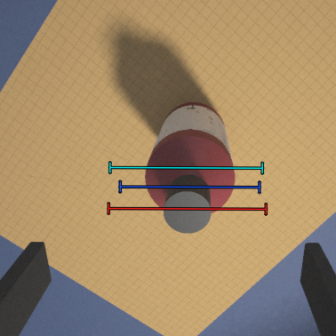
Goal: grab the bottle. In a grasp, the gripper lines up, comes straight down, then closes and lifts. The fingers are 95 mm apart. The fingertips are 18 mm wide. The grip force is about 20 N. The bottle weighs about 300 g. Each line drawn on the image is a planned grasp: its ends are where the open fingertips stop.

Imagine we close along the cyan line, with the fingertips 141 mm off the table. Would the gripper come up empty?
Yes
